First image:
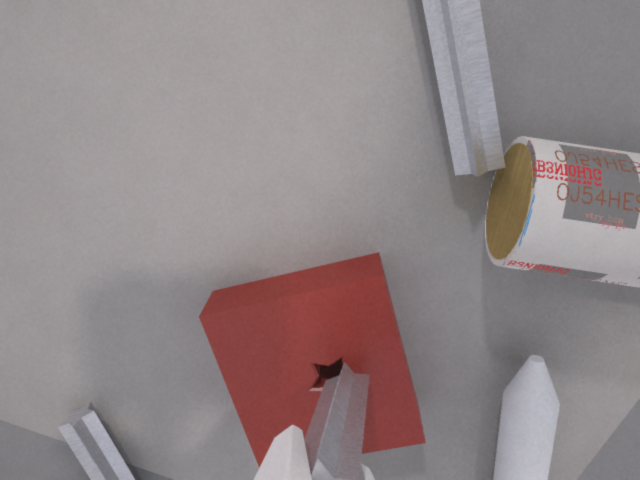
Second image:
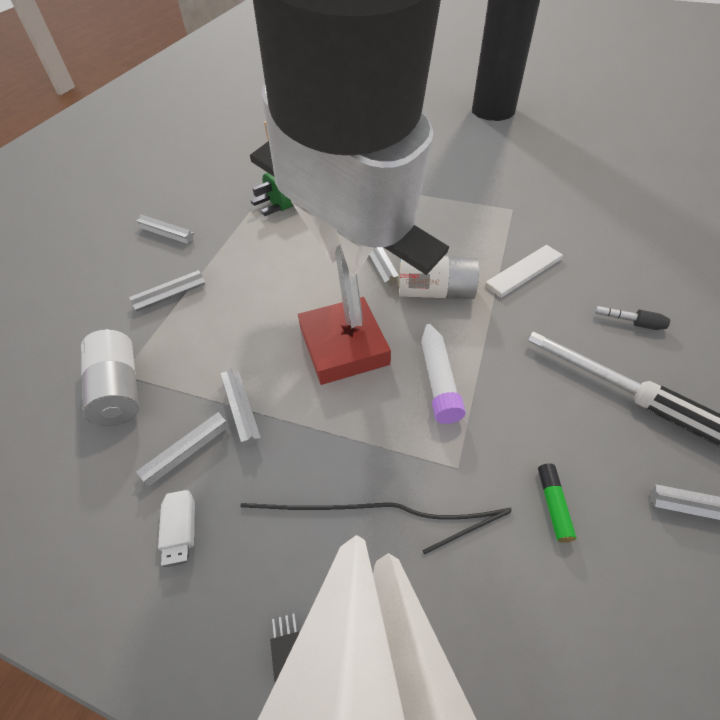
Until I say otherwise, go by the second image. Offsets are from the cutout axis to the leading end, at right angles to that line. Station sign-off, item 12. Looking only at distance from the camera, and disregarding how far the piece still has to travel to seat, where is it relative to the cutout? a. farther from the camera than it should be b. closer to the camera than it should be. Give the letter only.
a

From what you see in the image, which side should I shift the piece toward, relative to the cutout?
The left

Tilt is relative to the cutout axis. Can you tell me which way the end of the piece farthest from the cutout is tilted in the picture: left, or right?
Left

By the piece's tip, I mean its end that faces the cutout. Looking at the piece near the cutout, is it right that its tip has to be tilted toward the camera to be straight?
No
